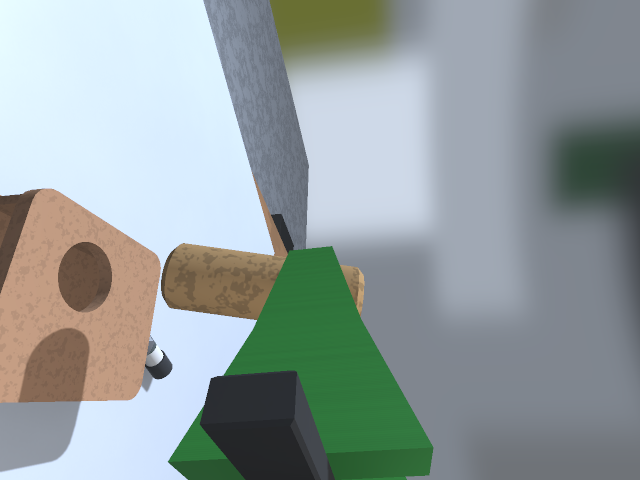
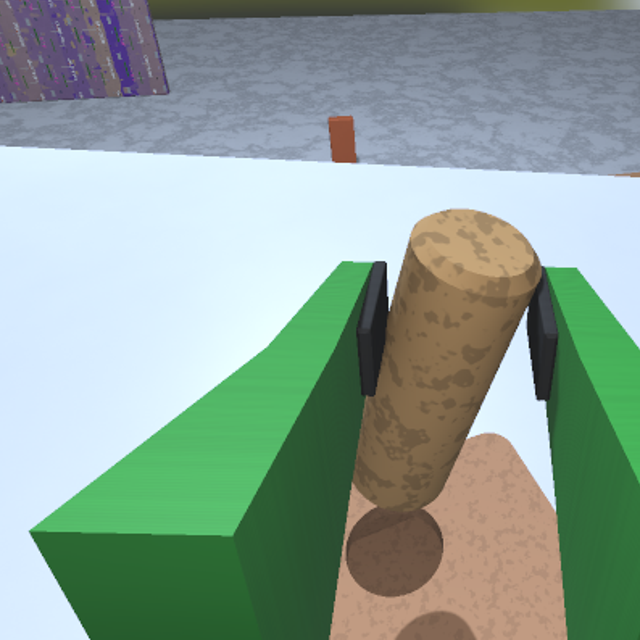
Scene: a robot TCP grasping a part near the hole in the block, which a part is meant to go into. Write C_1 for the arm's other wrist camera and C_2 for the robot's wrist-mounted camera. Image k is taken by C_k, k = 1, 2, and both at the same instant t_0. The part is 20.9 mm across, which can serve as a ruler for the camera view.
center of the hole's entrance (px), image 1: (87, 276)
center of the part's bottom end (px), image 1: (172, 274)
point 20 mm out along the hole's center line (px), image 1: (144, 273)
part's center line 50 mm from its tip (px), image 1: (328, 296)
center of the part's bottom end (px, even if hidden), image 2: (396, 469)
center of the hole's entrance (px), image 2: (394, 546)
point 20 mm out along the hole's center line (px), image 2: (392, 495)
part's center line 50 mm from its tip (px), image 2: (462, 290)
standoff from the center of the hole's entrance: 29.3 mm
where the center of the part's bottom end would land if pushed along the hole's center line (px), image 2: (400, 547)
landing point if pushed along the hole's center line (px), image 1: (89, 279)

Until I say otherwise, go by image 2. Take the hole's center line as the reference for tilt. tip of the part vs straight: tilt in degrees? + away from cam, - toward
+4°

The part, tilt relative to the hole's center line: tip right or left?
left

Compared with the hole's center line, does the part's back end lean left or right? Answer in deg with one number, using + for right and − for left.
+14

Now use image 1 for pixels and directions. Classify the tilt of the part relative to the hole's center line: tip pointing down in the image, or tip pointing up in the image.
up

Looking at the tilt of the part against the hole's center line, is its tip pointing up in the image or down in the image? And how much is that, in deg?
up, 11°
